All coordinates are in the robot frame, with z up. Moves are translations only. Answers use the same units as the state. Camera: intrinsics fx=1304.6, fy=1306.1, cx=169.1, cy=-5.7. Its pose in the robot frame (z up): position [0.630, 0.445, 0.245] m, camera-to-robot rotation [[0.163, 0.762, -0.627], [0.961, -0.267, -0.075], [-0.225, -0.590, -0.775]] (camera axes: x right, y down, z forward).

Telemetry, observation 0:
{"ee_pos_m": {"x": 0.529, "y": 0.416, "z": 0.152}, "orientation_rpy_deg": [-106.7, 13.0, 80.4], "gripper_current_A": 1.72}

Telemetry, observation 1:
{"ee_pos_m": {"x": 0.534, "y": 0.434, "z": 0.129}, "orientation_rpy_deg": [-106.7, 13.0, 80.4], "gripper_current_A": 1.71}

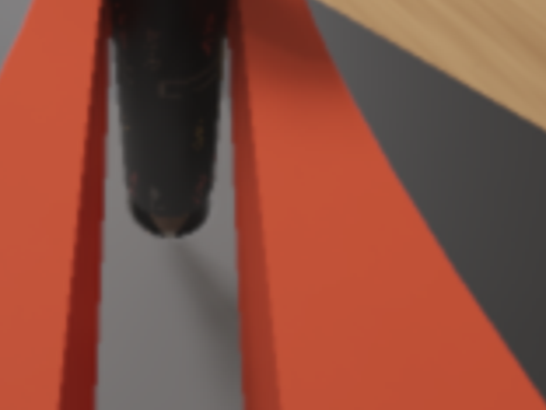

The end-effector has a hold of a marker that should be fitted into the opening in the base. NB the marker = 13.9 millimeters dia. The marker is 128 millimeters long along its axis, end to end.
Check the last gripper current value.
1.71 A
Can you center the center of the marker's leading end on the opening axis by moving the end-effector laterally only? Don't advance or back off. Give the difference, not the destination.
{"x": -0.007, "y": 0.001, "z": 0.000}
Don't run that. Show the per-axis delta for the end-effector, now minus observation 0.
{"x": 0.005, "y": 0.018, "z": -0.023}
